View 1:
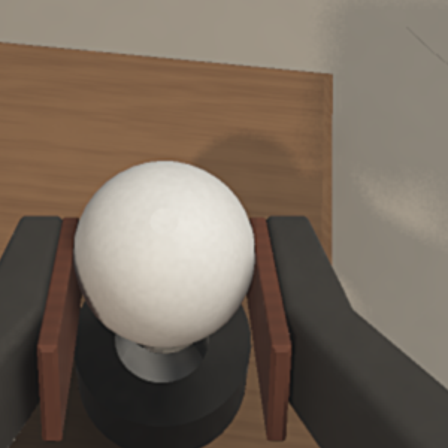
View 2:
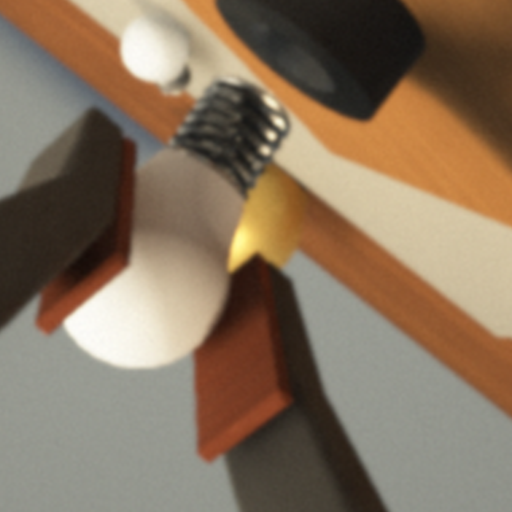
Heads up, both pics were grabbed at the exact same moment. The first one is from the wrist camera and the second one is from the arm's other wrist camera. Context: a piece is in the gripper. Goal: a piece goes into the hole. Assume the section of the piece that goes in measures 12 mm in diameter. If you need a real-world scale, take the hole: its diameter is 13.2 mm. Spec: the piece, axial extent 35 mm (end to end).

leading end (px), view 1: (164, 310)
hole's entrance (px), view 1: (162, 336)
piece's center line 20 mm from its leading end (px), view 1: (164, 265)
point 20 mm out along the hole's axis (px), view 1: (161, 261)
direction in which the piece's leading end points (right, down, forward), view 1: [0.00, 0.51, 0.86]
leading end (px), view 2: (251, 103)
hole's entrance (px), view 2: (291, 57)
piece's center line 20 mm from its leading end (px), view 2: (164, 236)
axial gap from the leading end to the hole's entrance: 7.8 mm
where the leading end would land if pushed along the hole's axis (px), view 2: (290, 56)
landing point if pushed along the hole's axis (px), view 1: (164, 337)

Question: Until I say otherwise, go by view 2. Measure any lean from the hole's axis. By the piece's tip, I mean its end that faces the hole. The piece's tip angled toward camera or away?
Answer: away

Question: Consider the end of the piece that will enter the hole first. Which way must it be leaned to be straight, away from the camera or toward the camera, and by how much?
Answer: Toward the camera, 13°

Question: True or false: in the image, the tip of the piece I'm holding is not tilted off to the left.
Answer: False

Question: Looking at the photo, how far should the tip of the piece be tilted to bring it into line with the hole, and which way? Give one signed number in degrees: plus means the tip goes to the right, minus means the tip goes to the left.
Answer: 5°

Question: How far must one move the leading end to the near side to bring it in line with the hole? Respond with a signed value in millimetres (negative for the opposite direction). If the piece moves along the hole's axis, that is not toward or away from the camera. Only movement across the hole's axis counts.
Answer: -0.2

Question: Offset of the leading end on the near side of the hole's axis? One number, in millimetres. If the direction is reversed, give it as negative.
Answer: +0.2
